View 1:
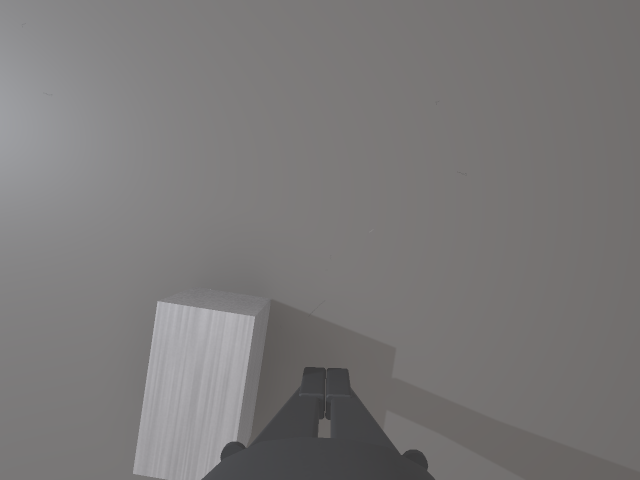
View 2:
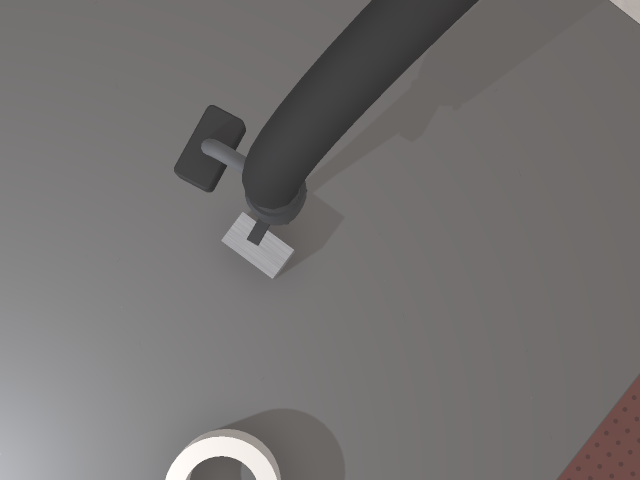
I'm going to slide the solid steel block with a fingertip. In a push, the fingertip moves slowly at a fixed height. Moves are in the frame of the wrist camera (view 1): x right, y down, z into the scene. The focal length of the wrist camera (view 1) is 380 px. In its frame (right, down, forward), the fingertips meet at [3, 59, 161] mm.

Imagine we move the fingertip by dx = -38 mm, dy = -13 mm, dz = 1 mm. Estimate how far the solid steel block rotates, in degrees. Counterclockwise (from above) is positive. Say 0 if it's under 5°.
27

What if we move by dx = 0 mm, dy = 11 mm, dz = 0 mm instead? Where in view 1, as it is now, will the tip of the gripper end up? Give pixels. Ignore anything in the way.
[326, 404]

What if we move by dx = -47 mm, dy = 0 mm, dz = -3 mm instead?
[212, 380]

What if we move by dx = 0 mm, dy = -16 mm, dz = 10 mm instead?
[325, 334]
